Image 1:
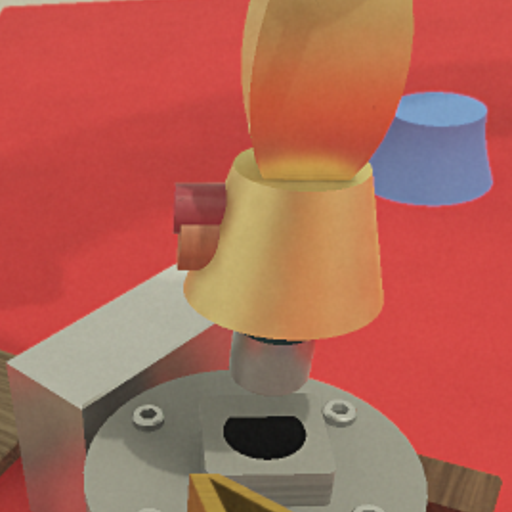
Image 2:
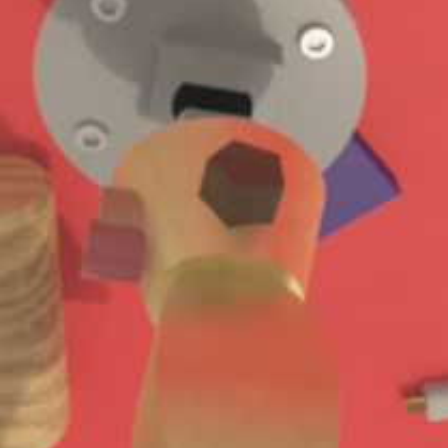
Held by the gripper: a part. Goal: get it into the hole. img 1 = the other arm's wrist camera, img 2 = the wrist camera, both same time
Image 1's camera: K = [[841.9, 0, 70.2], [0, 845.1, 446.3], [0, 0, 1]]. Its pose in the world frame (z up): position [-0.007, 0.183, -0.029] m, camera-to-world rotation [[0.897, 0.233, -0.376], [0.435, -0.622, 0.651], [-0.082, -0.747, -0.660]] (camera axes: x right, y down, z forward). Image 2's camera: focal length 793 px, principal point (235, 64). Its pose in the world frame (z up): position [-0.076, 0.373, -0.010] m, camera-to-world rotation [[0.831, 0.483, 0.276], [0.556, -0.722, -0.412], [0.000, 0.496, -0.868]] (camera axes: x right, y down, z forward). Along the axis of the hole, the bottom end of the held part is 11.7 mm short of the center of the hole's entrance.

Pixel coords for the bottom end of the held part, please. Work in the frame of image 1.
(268, 372)
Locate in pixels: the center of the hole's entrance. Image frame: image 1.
(264, 432)
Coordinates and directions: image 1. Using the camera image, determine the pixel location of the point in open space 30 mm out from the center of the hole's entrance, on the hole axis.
(277, 293)
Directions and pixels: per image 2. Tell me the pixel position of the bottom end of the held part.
(214, 131)
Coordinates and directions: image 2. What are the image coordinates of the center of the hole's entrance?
(212, 107)
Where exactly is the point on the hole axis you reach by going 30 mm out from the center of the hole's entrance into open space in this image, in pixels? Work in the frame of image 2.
(207, 214)
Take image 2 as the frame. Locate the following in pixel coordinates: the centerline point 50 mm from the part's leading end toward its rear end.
(230, 378)
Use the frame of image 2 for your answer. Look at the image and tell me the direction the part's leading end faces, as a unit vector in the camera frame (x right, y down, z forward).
[-0.06, -0.50, 0.86]
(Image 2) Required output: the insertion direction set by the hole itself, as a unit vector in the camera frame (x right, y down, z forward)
[0.00, -0.50, 0.87]
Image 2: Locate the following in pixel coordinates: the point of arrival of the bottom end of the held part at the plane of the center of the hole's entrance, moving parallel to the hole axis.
(216, 95)
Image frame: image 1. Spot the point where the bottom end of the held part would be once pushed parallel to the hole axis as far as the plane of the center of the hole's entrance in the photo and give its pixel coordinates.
(263, 422)
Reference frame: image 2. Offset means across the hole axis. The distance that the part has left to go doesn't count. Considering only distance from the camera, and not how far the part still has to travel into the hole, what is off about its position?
It is too close to the camera
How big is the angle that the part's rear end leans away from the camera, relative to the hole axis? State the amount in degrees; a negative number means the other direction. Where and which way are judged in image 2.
0
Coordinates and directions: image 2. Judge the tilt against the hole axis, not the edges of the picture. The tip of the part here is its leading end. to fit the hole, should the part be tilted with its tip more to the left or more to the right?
right
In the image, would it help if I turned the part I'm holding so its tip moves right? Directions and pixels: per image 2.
Yes
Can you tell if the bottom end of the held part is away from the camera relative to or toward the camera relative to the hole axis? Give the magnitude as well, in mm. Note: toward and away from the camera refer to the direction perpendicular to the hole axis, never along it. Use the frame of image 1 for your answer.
away, 3 mm
